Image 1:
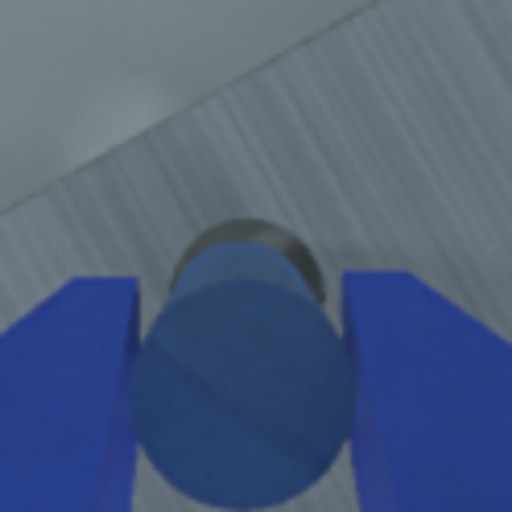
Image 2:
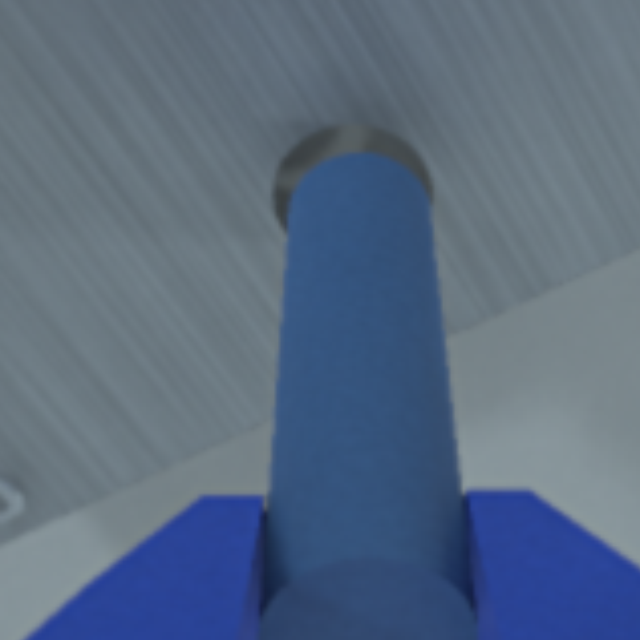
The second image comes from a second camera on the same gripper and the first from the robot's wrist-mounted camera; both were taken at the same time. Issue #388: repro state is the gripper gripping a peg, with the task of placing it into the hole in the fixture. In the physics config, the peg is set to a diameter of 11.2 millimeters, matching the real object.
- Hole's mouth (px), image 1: [247, 297]
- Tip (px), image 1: [240, 310]
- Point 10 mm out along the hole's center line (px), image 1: [248, 307]
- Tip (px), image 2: [359, 216]
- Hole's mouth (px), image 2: [352, 196]
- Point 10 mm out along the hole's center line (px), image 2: [353, 258]
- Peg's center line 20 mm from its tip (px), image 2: [362, 361]
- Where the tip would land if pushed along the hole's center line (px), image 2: [359, 189]
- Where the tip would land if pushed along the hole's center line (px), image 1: [240, 305]
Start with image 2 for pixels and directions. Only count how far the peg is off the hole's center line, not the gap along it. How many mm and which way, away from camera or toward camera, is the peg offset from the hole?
0.7 mm toward the camera.
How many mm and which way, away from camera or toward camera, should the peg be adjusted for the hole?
0.7 mm away from the camera.
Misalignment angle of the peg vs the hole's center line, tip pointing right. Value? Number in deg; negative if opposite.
0
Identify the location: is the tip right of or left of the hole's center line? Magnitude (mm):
0.5 mm right
